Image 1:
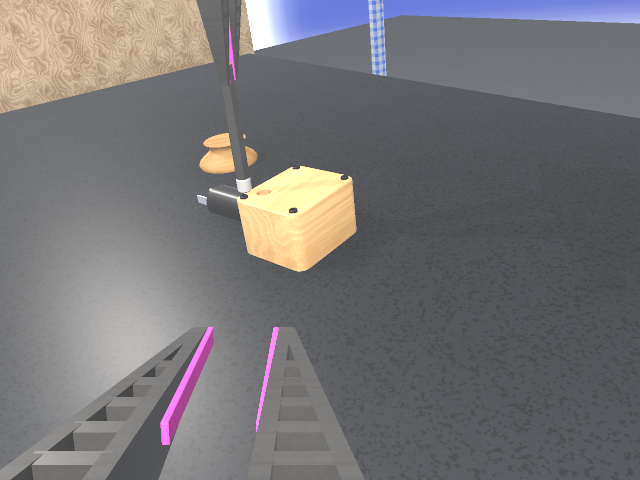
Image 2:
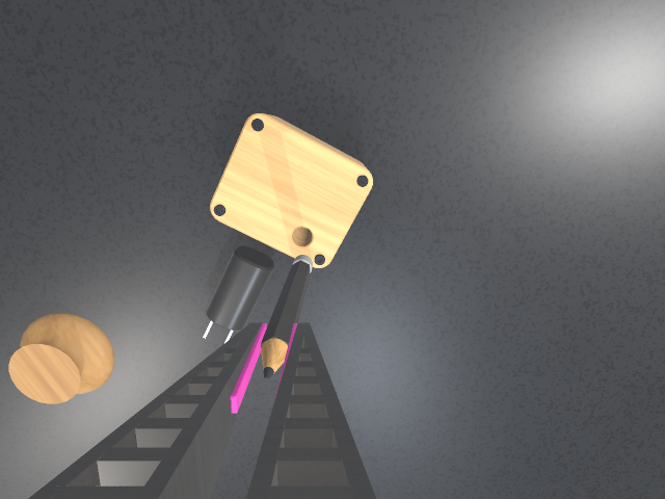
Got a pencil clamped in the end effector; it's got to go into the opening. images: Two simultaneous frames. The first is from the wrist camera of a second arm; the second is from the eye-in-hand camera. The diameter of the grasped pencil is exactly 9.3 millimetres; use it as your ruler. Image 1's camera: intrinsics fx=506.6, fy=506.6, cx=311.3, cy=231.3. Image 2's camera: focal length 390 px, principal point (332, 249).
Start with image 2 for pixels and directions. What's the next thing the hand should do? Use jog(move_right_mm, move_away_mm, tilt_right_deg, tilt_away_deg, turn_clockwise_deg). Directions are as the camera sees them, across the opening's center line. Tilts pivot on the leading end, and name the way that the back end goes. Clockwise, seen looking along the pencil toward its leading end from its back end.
jog(-3.5, -12.2, 2, 1, 0)
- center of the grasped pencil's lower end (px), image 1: (245, 190)
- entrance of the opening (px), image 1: (264, 191)
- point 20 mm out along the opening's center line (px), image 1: (258, 163)
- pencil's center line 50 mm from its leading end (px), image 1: (232, 115)
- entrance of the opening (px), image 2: (302, 237)
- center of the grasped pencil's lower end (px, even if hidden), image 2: (303, 263)
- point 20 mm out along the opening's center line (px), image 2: (298, 249)
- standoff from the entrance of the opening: 1.2 mm
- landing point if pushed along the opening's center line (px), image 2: (303, 262)
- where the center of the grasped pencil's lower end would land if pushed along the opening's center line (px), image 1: (245, 192)
